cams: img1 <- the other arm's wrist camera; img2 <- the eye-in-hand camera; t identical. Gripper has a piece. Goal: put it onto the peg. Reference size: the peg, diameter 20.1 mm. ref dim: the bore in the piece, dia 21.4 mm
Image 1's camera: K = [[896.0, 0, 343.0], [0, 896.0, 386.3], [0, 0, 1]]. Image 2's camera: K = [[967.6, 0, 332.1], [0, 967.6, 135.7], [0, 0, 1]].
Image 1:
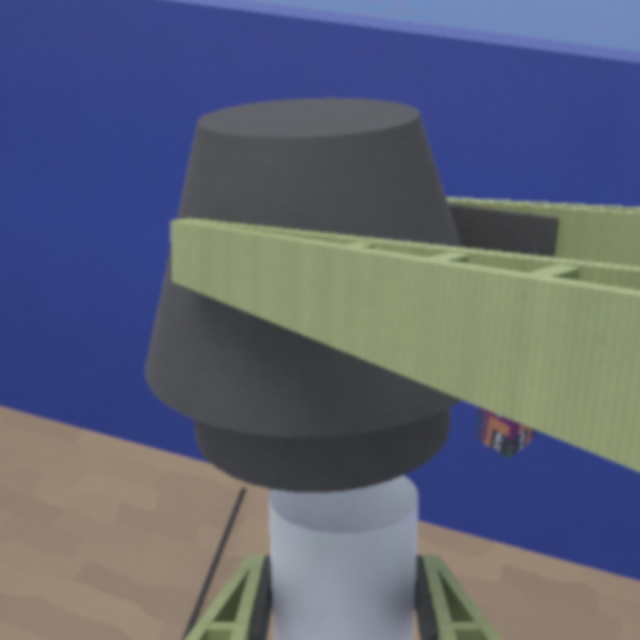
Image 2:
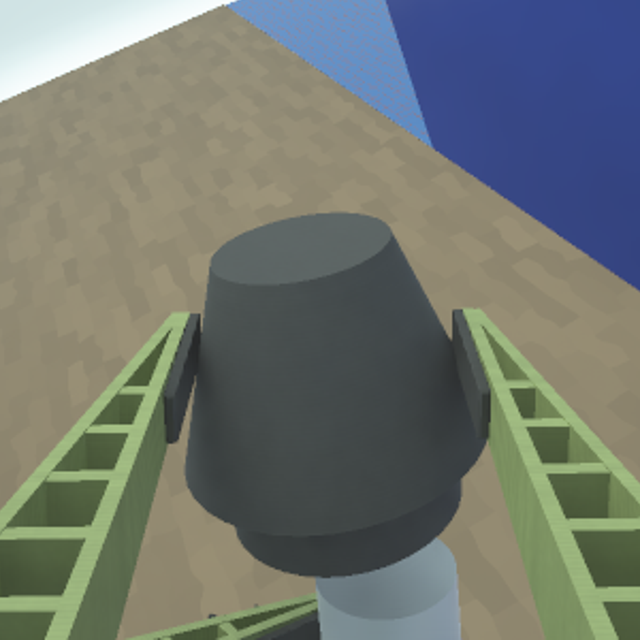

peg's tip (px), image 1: (343, 494)
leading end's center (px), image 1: (323, 424)
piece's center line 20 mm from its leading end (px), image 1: (316, 274)
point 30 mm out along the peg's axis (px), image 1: (343, 277)
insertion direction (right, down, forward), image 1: [0.00, 0.93, 0.37]
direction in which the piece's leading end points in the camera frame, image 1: [0.03, 0.90, 0.44]
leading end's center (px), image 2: (347, 498)
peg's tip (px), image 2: (385, 569)
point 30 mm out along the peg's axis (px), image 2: (369, 375)
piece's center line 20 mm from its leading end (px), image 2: (323, 369)
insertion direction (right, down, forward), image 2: [0.09, 0.97, 0.22]
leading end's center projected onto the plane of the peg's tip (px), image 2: (354, 572)
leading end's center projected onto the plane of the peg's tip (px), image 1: (324, 507)
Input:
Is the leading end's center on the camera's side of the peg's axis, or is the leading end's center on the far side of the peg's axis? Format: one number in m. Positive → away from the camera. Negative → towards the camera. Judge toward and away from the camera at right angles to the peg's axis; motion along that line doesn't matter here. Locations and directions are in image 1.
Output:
-0.0035
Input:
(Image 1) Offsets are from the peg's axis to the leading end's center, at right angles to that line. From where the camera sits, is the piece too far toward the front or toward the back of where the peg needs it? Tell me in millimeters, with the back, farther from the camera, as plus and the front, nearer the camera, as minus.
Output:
-3.5 mm
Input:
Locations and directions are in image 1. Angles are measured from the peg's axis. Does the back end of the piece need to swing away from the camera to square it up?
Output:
Yes
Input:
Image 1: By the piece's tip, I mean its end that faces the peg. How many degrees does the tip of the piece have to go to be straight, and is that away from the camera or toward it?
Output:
4°, toward the camera
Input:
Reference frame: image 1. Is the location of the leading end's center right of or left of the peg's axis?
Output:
left
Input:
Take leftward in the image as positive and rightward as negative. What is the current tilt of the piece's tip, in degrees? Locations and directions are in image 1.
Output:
-2°
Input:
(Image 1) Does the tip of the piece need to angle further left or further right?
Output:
Further left
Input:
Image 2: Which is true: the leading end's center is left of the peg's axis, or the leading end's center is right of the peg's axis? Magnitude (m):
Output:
0.0044 m left
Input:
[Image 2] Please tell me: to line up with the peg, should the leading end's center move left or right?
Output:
right
